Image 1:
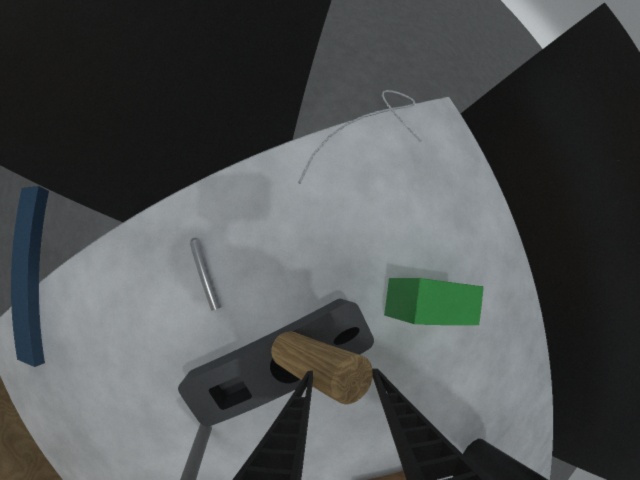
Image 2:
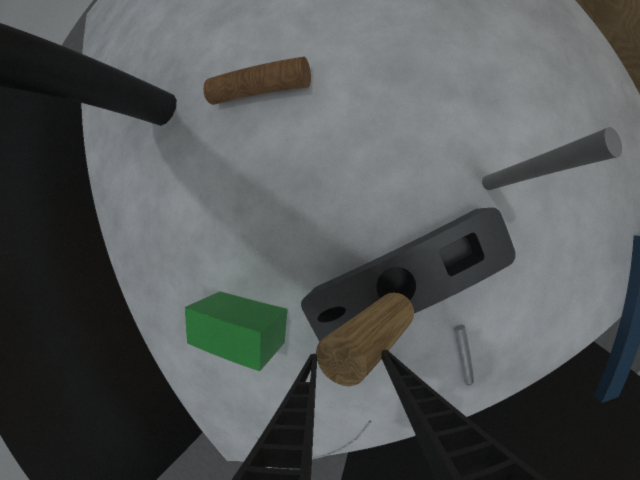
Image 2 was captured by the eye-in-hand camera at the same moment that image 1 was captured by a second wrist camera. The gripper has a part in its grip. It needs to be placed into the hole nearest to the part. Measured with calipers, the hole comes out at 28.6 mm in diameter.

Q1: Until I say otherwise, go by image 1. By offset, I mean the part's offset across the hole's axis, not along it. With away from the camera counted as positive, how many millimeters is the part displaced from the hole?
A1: -16.1 mm
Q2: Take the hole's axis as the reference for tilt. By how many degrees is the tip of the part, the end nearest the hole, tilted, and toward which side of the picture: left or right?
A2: 20° to the left
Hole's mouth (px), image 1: [288, 367]
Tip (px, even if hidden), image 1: [287, 348]
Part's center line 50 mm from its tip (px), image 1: [324, 367]
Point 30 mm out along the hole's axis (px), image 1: [292, 381]
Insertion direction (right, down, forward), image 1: [-0.21, 0.11, 0.97]
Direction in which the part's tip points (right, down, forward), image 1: [-0.54, 0.11, 0.83]
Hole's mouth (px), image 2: [396, 286]
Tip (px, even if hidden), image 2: [396, 310]
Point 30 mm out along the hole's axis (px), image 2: [397, 299]
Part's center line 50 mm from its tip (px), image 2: [365, 339]
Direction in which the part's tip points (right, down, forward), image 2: [0.58, -0.11, 0.81]
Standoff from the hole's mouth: 4.4 mm
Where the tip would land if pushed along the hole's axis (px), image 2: [395, 308]
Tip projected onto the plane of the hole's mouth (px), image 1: [287, 347]
